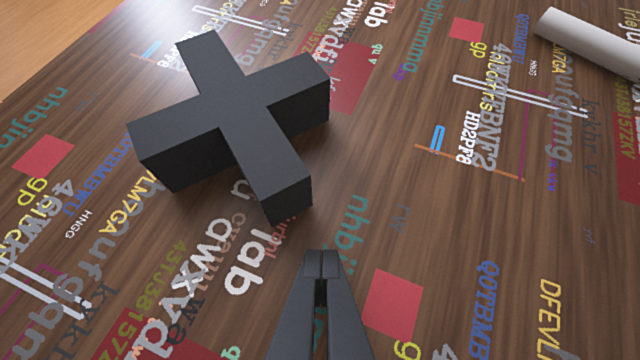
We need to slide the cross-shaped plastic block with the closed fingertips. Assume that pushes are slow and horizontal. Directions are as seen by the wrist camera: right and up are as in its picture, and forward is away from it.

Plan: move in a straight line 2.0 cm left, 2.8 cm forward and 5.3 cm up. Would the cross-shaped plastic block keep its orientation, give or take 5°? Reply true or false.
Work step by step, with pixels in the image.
The push goes from (321, 262) to (282, 143).
In the image, it goes mostly up.
The center of mass is at (241, 121). Projected to the push's height, it's at (245, 131).
The push's line passes right of the center of mass.
Pushing up, right of the center of mass, turns it counterclockwise.
Answer: false

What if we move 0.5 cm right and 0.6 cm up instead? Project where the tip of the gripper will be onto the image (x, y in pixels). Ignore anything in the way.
(332, 247)

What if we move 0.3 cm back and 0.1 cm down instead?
(321, 267)

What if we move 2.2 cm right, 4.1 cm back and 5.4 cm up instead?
(403, 107)
